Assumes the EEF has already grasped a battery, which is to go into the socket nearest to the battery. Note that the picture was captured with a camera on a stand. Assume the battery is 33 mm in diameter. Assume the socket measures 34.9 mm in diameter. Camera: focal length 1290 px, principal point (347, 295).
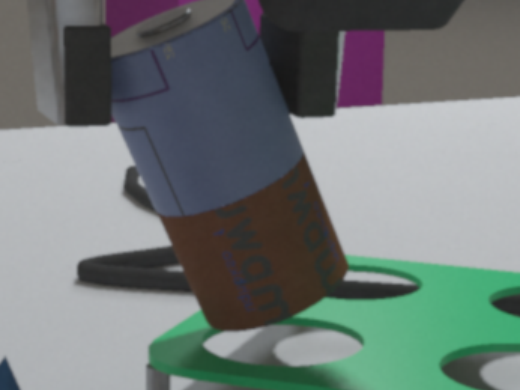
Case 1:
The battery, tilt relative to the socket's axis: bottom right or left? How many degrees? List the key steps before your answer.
Bottom at (277, 291)
50 mm back along its center line: (186, 77)
If it were straight, that would be at (280, 55)
The difference has a component of 92.6 px left
At about 4.97 px/mm, that's 92.6 / 4.97 = 18.6 mm
Its tail end leans asin(18.6 / 50) = 22° that way, so its bottom points right
Final answer: right, 22 degrees
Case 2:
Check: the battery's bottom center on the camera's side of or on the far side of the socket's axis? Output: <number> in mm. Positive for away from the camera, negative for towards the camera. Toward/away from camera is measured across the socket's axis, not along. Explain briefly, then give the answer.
Bottom at (277, 291), socket at (283, 339)
Gap along the axis ≈ 10.0 mm
Pushed straight in, it lands at (276, 335)
Its miss has a component of 3.8 px away from the camera
Scale that way ≈ 1.4 px/mm
Offset = 3.8 / 1.4 = 2.7 mm
Final answer: +2.7
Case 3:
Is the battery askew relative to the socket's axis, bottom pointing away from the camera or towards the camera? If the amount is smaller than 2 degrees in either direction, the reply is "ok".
away
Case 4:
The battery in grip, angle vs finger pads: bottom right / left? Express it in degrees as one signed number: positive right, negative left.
+23
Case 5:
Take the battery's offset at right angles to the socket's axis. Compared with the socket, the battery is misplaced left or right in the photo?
Left
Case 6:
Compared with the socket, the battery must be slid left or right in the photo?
Right
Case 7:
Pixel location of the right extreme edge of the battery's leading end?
(349, 266)
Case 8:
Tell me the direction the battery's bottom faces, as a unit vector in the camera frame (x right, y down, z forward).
[0.34, 0.85, 0.40]
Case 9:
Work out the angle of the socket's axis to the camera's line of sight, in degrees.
72 degrees
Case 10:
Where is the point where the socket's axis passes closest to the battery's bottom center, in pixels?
(284, 295)
